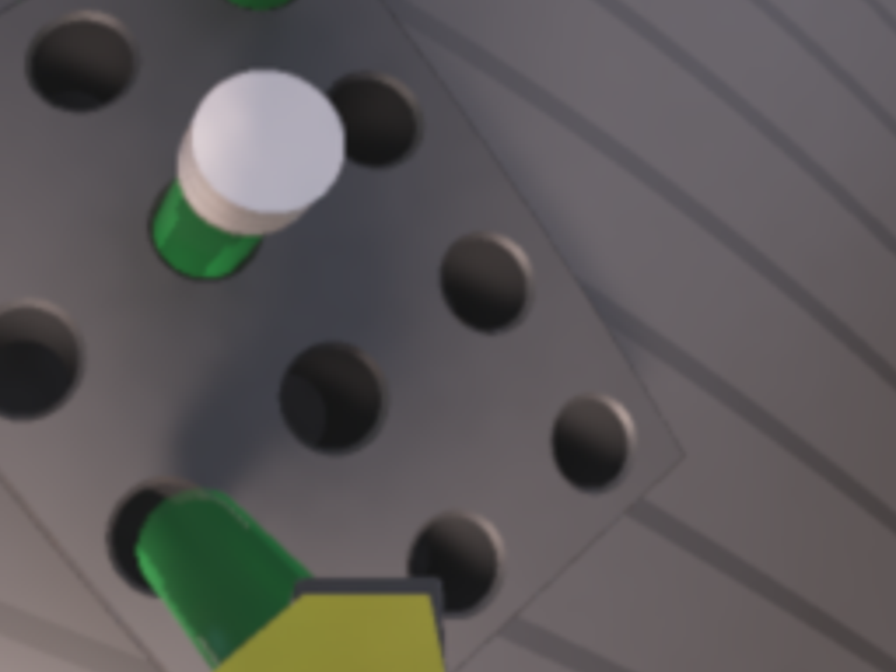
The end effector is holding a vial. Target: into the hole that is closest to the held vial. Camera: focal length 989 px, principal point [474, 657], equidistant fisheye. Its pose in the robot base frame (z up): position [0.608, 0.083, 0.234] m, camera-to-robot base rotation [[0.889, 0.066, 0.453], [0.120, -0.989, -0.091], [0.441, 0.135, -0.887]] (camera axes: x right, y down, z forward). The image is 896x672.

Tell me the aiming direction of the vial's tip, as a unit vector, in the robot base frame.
[-0.18, 0.31, -0.94]
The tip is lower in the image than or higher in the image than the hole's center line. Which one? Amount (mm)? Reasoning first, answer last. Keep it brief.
Tip at [193, 542], hole at [166, 537]
Gap along the axis ≈ 23.0 mm
Pushed straight in, it lands at [173, 539]
Its miss has a component of 2.3 px toward the bottom of the picture
Scale that way ≈ 5.15 px/mm
Offset = 2.3 / 5.15 = 0.4 mm
=> 0.4 mm lower
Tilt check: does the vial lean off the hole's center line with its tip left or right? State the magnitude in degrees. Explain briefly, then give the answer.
Tip at [193, 542]
30 mm back along its center line: [254, 613]
If it were straight, that would be at [229, 547]
The difference has a component of 26.7 px right
At about 6.67 px/mm, that's 26.7 / 6.67 = 4.0 mm
Its rear end leans asin(4.0 / 30) = 8° that way, so its tip points left
=> 8° left
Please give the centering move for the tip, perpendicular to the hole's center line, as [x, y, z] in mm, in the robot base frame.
[-1.4, 0.3, 0.0]
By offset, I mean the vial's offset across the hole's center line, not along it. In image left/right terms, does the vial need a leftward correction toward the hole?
Yes
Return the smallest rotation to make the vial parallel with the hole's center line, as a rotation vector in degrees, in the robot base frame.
[-18, -10, 0]
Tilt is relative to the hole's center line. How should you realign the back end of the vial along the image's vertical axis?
Tilt it up
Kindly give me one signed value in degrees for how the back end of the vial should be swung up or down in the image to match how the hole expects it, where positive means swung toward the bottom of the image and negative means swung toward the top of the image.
-19°
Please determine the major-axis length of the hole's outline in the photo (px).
109
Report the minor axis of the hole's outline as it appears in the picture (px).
105
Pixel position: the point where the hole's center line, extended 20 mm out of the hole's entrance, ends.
[182, 539]
